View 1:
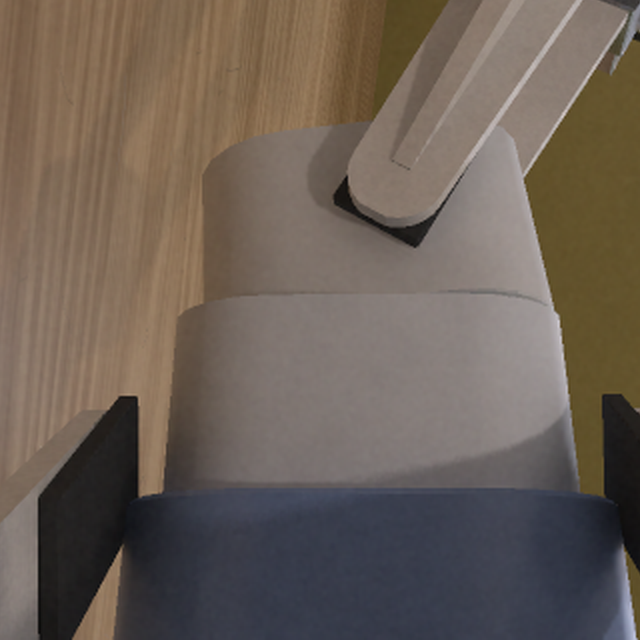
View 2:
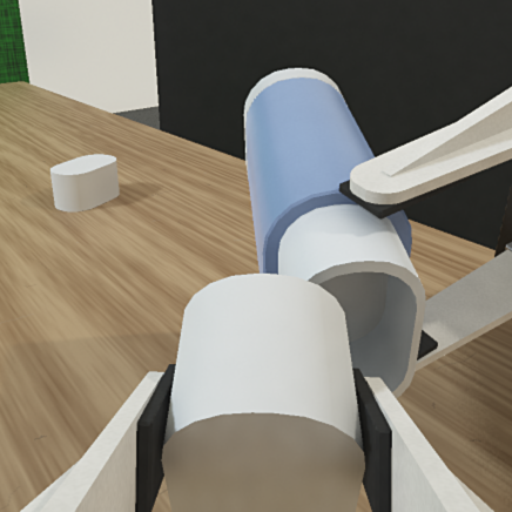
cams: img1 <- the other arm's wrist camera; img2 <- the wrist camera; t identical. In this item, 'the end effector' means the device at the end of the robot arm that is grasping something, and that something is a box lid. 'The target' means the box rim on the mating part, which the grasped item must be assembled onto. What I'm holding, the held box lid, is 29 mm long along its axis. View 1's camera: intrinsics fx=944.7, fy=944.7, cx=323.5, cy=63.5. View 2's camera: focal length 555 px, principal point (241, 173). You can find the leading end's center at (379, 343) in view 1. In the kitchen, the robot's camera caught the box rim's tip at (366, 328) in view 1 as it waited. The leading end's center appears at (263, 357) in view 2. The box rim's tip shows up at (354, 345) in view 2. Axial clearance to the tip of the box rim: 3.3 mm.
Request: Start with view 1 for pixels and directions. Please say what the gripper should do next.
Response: Swing the box lid's back end 5° right and 5° closer to the camera, pivoting on its leading end. Move the box lid 2 mm left and 21 mm closer to the camera. Then guide it straight on.
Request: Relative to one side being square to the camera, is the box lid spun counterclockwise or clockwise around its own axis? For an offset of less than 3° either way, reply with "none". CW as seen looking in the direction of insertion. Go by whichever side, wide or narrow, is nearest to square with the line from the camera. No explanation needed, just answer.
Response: none
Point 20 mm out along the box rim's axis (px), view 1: (364, 186)
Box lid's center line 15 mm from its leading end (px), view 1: (368, 252)
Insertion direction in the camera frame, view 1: [0.00, 0.86, -0.51]
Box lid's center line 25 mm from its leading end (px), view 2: (262, 472)
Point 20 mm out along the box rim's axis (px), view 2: (377, 422)
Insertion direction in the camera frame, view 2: [-0.05, -0.50, 0.86]
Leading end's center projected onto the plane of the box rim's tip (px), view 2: (262, 345)
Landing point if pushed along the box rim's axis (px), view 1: (380, 365)
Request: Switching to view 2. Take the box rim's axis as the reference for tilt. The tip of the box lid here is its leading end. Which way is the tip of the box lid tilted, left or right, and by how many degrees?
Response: Right, 6 degrees
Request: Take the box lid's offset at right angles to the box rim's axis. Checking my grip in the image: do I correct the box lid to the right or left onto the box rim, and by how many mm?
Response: Right, 21 mm
